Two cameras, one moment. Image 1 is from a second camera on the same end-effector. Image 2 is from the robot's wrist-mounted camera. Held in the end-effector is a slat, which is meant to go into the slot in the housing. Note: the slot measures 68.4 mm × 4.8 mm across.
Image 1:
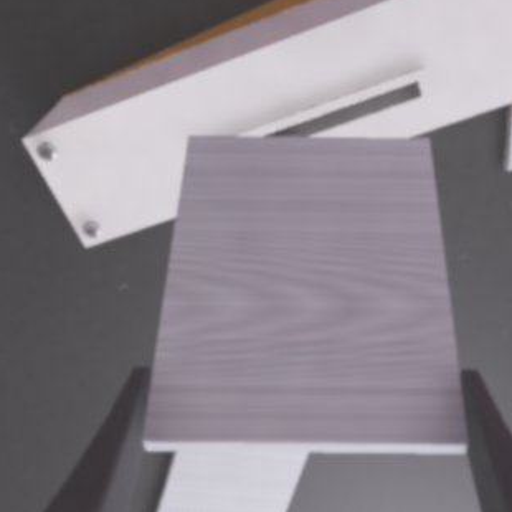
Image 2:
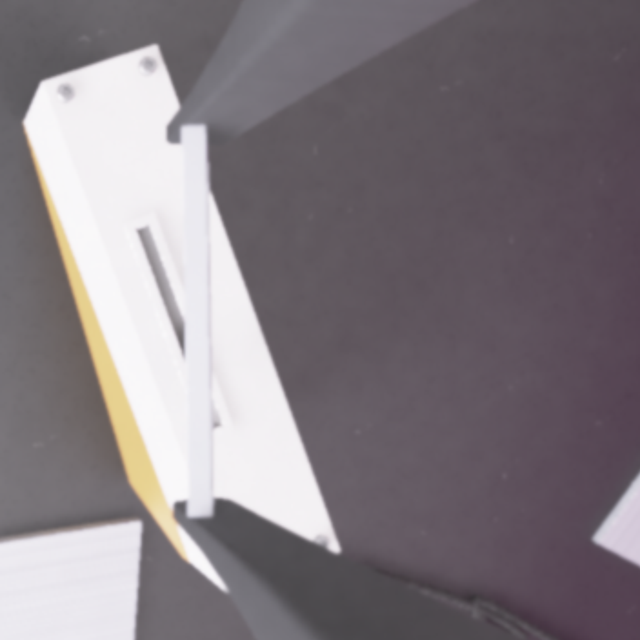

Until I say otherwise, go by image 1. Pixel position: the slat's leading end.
(308, 142)
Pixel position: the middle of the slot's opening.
(311, 127)
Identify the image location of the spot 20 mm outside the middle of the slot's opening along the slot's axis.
(310, 149)
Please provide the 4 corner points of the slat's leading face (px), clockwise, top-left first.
(188, 134), (429, 137), (427, 149), (190, 146)
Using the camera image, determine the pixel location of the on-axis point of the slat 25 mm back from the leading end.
(308, 204)
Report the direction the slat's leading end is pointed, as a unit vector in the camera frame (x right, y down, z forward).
[0.00, -0.84, 0.55]
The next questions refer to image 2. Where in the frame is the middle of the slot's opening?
(180, 328)
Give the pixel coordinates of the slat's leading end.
(204, 325)
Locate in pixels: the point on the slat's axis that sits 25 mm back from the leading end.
(203, 324)
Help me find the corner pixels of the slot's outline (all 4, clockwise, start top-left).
(135, 228), (149, 223), (223, 425), (210, 430)
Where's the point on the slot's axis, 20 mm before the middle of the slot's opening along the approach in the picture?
(201, 327)
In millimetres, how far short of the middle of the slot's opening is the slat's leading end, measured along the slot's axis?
18.6 mm
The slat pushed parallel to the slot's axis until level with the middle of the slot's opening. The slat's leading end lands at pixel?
(184, 326)
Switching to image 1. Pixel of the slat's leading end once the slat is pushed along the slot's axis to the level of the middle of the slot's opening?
(309, 122)
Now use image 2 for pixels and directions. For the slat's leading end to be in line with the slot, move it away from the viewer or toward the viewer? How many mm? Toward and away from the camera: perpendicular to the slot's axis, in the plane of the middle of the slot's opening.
1.5 mm toward
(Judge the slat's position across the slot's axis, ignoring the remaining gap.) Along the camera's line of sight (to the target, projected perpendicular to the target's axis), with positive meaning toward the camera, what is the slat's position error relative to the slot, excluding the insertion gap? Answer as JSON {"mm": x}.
{"mm": -1.5}
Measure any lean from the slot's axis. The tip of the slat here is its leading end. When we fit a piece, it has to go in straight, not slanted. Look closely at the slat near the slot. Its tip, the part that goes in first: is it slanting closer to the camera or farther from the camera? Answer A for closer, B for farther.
B
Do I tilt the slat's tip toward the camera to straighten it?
Yes.
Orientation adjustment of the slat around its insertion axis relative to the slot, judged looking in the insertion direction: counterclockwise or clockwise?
counterclockwise
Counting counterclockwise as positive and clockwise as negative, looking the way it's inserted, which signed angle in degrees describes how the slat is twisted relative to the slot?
-20°
